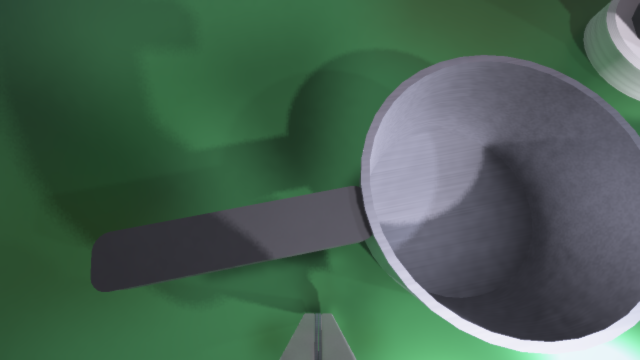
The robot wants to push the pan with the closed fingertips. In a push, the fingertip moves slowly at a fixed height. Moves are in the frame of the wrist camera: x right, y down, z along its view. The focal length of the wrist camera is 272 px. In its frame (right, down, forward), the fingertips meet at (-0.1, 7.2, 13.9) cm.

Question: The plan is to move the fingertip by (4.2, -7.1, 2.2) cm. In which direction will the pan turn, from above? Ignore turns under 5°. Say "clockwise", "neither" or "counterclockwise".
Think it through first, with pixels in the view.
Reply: The push goes from (318, 321) to (389, 181).
In the view, it goes mostly up.
The center of mass is at (452, 203). Projected to the push's height, it's at (440, 208).
The push's line passes left of the center of mass.
Pushing up, left of the center of mass, turns it clockwise.
Answer: clockwise

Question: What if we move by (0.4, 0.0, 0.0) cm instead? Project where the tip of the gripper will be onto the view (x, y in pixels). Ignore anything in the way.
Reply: (325, 321)

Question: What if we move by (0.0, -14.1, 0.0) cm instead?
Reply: (318, 44)

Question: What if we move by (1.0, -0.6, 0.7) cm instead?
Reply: (337, 303)
